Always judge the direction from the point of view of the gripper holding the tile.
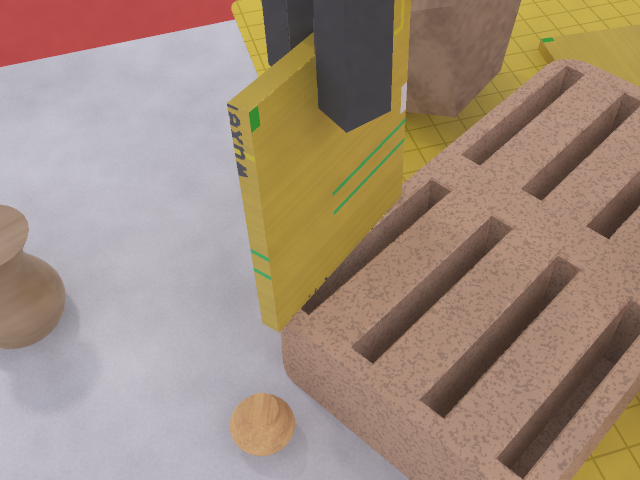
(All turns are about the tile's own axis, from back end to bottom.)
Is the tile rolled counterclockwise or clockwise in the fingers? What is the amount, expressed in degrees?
counterclockwise, 20 degrees

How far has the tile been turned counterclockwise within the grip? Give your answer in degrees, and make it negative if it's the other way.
20
